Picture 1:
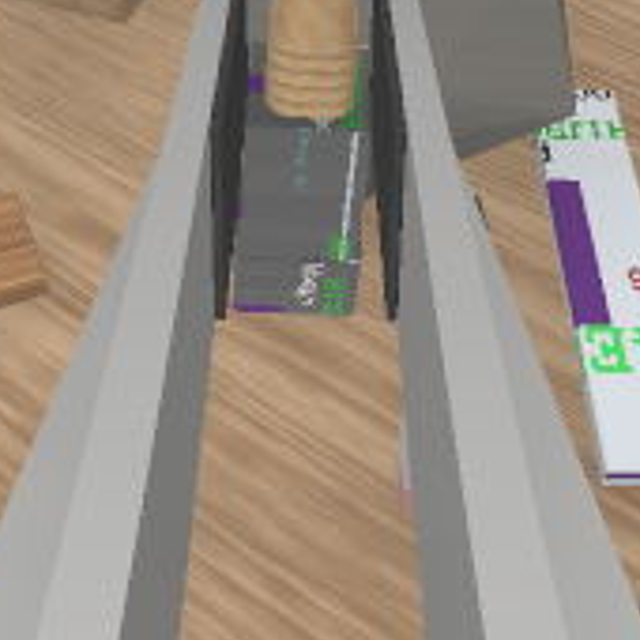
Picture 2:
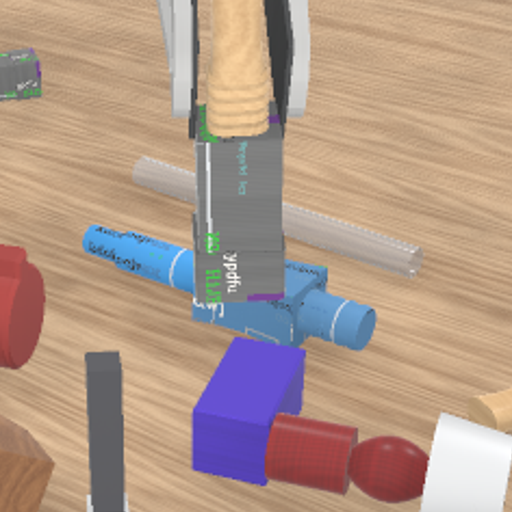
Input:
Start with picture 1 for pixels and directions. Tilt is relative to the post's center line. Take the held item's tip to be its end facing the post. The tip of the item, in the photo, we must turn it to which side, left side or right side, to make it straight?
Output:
right
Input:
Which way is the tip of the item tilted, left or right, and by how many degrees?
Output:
Left, 2 degrees
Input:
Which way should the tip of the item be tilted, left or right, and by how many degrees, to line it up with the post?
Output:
Right, 2 degrees
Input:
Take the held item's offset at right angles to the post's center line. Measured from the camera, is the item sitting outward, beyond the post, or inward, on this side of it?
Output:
Inward
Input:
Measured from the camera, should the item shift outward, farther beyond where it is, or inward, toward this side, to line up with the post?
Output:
Outward
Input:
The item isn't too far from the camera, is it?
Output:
No, it isn't.
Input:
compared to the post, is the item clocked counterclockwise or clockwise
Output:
clockwise
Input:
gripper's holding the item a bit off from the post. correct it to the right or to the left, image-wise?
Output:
to the right
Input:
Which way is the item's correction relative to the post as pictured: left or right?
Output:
Right
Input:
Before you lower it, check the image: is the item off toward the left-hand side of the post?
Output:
Yes
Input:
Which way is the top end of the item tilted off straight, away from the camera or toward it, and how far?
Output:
Away from the camera, 2 degrees
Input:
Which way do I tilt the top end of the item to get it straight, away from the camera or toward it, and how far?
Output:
Toward the camera, 2 degrees
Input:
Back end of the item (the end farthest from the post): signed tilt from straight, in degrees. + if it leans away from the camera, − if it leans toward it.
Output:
2°
